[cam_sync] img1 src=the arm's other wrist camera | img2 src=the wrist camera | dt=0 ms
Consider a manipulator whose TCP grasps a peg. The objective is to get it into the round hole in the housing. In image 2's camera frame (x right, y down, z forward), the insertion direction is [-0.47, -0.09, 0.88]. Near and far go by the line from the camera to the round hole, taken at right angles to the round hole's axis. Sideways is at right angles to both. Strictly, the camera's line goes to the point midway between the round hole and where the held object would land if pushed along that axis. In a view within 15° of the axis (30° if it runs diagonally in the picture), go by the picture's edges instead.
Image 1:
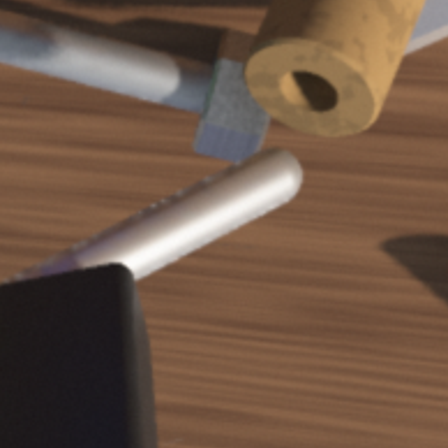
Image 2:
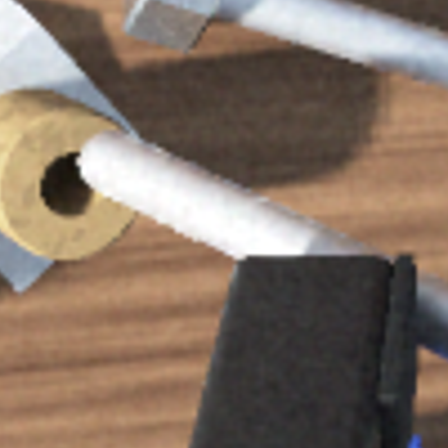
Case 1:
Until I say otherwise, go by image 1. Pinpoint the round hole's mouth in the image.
(309, 91)
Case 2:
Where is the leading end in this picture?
(294, 165)
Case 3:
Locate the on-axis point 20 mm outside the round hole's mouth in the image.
(233, 264)
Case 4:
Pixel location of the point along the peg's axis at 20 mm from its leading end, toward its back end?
(119, 255)
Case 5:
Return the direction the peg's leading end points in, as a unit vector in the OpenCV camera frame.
[0.83, -0.43, 0.36]
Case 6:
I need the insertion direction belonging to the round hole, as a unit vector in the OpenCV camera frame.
[0.40, -0.81, 0.42]
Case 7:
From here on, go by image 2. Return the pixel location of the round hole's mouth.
(72, 185)
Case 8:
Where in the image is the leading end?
(89, 151)
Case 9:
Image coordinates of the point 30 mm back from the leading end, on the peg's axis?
(371, 284)
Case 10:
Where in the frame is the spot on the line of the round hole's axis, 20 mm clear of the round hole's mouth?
(144, 228)
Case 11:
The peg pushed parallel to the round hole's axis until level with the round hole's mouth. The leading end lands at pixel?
(70, 141)
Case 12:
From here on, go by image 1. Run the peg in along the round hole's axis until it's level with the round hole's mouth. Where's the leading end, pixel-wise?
(314, 118)
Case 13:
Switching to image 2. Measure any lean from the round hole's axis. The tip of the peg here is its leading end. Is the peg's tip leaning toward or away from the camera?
It's leaning toward the camera.
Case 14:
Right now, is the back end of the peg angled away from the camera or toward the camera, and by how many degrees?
Away from the camera, 33.2 degrees
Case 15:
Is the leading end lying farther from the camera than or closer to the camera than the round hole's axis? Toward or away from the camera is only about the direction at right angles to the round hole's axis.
Closer
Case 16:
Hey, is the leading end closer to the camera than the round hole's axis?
Yes
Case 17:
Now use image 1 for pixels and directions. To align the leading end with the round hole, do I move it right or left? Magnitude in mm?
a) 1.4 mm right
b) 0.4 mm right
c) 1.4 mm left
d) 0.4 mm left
c
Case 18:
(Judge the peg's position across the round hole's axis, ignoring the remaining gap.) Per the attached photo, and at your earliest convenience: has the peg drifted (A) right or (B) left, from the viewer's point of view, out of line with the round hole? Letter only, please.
A
